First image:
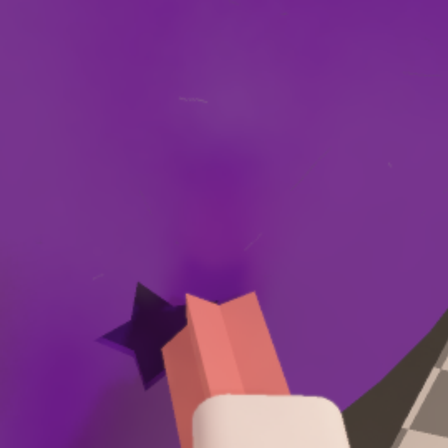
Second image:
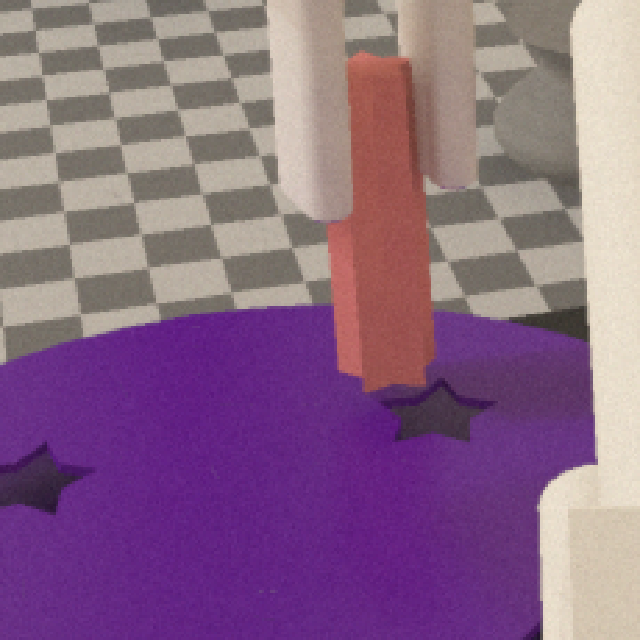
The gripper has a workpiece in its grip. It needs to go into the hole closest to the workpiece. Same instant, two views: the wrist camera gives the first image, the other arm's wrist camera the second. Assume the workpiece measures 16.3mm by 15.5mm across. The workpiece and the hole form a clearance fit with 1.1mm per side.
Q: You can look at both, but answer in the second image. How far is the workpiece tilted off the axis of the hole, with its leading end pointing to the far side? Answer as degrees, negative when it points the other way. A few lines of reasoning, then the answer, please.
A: If it were straight, the workpiece would be seen about 57° from end-on
It's seen about 63° from end-on
Its tail end leans 63 - 57 = 6° to the far side, so its leading end points to the near side
Answer: -6
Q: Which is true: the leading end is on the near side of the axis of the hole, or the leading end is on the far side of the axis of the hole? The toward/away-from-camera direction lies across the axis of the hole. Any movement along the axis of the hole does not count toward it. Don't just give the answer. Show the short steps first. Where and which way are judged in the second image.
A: The second image: leading end at [389, 371], hole at [436, 412]
The first image: leading end at [216, 332], hole at [163, 337]
Let g be the gap along the axis, d the offset away from the second image's camera, and s the offset to the right in the second image
s ≈ -7.5 mm
In the second image it looks 7.1 mm out along the axis: 0.83 g + 0.56 d + 0.01 s = 7.1
In the first image it looks 8.0 mm across the axis (right is positive): 0.89 d - 0.46 s = 8.0
Solving: g = 5.2 mm, d = 5.1 mm
Answer: far side
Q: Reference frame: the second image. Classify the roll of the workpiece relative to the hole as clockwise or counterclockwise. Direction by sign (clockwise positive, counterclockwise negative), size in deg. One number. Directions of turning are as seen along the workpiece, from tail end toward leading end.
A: -13
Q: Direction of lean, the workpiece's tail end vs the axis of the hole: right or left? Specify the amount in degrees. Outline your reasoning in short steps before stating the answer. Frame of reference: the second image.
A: Leading end at [389, 371]
50 mm back along its center line: [368, 85]
If it were straight, that would be at [376, 97]
The difference has a component of 8.2 px left
At about 6.43 px/mm, that's 8.2 / 6.43 = 1.3 mm
Its tail end leans asin(1.3 / 50) = 1° that way, so its leading end points right
Answer: left, 1°
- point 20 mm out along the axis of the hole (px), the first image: [164, 416]
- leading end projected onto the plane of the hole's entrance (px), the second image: [390, 397]
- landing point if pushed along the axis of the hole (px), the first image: [215, 313]
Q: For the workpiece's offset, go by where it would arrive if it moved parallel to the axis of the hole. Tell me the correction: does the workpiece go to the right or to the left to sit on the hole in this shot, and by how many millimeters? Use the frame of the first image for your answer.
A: To the left, 8.2 millimeters
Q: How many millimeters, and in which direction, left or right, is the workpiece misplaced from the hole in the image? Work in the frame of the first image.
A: 8.2 mm, right
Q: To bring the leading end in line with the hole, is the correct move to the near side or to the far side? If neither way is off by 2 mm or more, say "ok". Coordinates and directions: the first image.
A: far side
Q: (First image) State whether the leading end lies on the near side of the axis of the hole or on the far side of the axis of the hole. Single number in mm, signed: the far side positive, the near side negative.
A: -3.8
